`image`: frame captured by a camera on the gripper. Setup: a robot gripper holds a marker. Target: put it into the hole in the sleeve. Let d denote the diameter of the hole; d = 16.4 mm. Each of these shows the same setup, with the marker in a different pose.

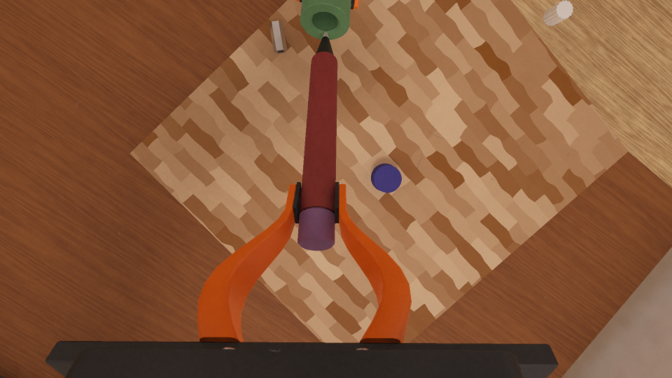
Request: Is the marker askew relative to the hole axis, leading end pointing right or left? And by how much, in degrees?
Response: Left, 2°

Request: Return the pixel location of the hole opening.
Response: [324, 23]

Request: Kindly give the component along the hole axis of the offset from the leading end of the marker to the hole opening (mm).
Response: 2.1 mm

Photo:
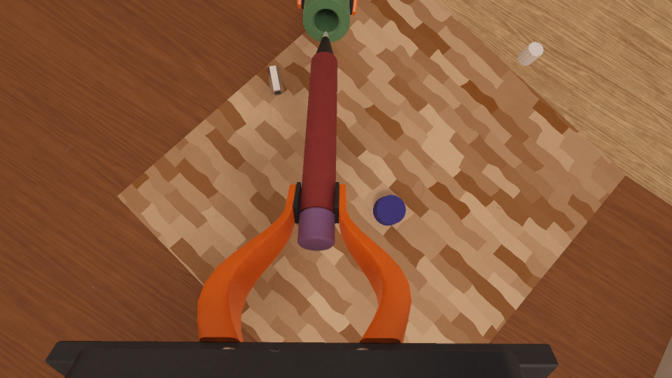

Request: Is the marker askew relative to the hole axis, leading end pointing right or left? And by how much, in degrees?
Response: 0°

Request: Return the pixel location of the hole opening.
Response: [326, 22]

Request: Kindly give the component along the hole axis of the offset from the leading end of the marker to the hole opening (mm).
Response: 10.7 mm

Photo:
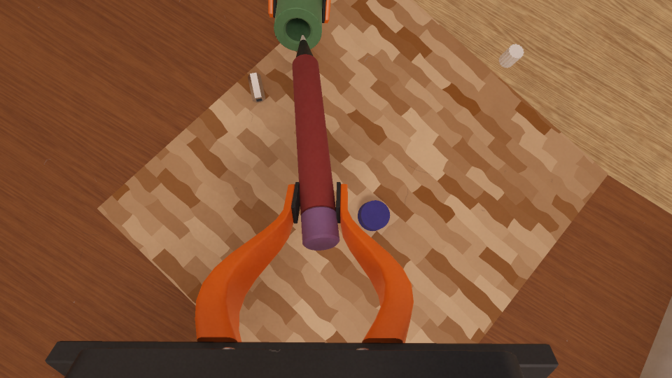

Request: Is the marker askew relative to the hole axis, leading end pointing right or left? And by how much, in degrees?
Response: Left, 5°

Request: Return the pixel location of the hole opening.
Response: [298, 31]

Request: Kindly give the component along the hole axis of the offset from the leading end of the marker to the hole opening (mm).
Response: 4.8 mm

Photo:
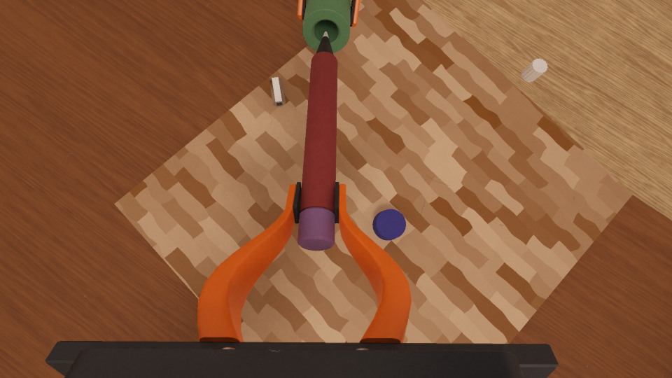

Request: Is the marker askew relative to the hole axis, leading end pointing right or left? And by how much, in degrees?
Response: Left, 2°

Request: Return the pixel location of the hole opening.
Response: [326, 33]

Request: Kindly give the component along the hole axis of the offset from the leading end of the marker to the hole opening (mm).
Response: 3.7 mm

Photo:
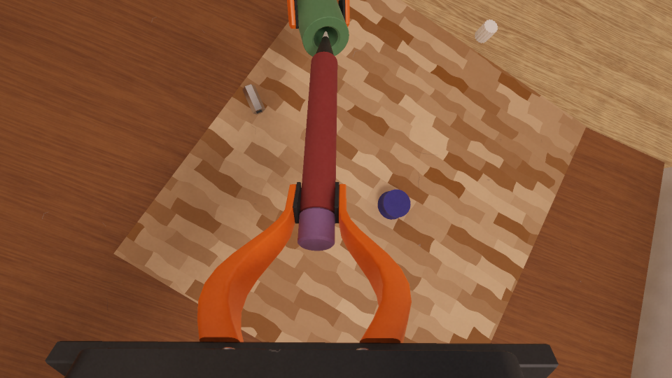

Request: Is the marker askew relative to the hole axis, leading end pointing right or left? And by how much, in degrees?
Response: Right, 13°

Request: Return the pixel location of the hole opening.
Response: [326, 39]

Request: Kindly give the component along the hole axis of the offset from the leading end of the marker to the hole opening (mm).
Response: 0.3 mm

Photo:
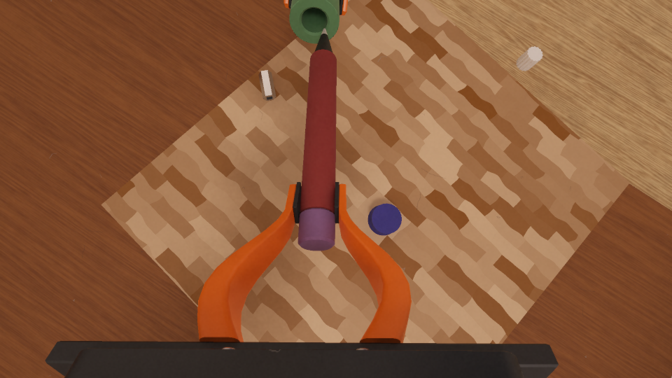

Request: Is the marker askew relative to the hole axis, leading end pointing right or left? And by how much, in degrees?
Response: Left, 1°

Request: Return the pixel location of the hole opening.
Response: [314, 21]

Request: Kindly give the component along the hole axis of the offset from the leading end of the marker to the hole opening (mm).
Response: 0.2 mm

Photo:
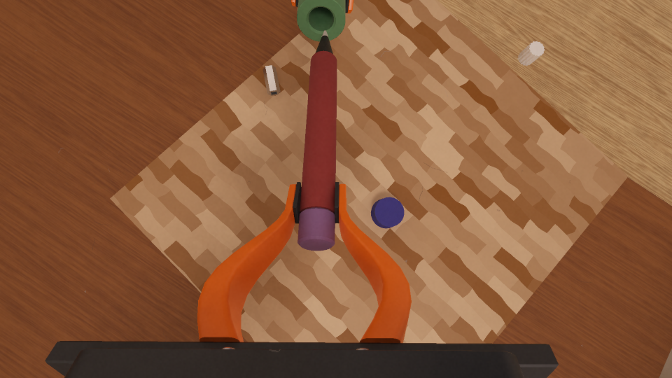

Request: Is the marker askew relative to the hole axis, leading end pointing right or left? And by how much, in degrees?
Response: 0°

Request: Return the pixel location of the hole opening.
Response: [321, 20]

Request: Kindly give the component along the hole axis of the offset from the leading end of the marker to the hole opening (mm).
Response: 5.3 mm

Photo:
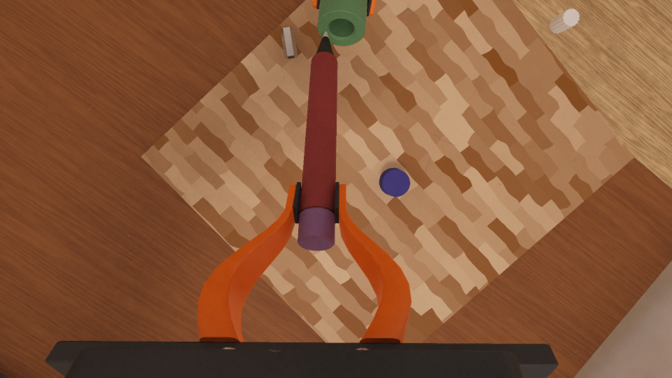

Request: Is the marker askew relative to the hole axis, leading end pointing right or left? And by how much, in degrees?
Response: Left, 2°

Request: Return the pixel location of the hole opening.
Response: [341, 29]

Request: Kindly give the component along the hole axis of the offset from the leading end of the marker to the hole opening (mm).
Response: 2.5 mm
